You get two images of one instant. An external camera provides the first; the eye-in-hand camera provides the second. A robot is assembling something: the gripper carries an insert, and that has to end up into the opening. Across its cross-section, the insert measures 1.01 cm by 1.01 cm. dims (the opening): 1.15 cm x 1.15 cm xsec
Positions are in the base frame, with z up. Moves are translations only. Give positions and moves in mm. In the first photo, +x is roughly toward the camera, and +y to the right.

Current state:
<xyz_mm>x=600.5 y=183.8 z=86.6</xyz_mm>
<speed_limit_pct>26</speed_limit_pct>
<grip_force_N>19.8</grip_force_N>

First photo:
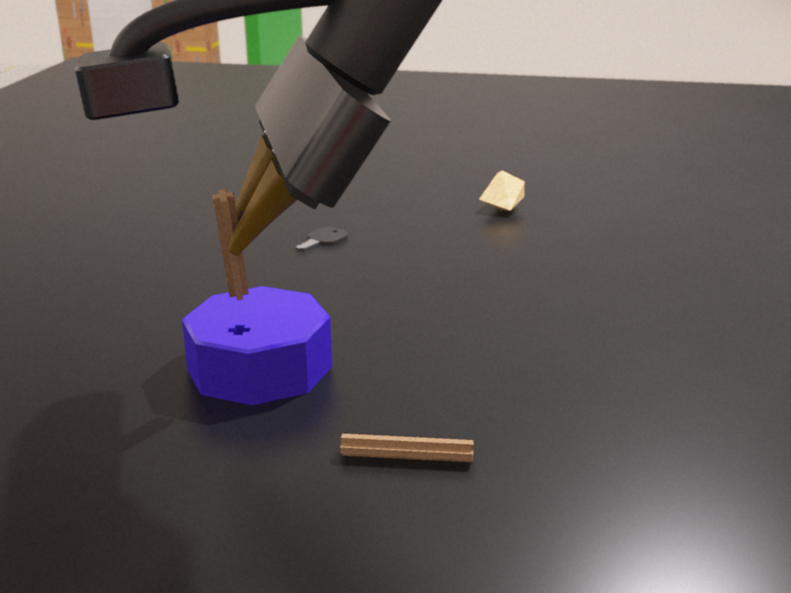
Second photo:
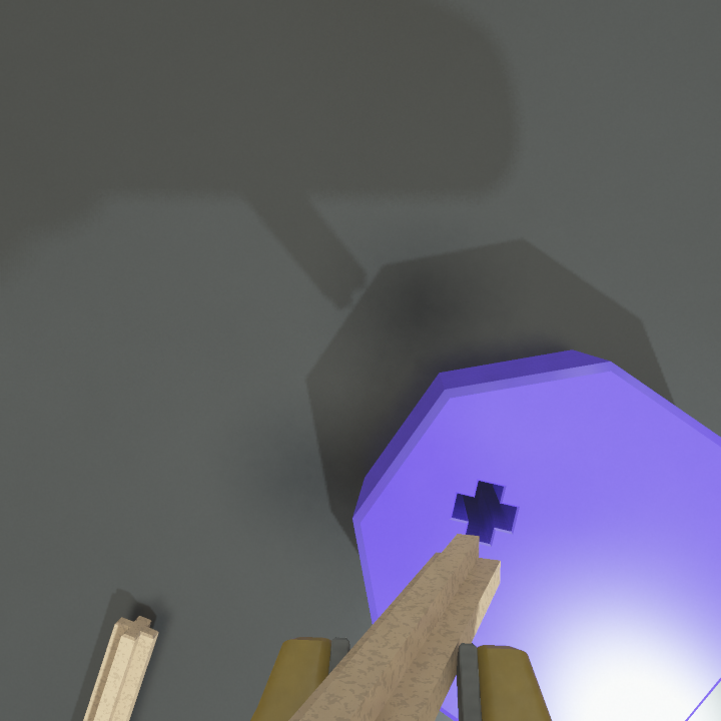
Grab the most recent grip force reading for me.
19.8 N

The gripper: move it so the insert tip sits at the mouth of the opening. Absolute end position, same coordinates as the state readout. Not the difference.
x=596.0 y=181.7 z=63.9
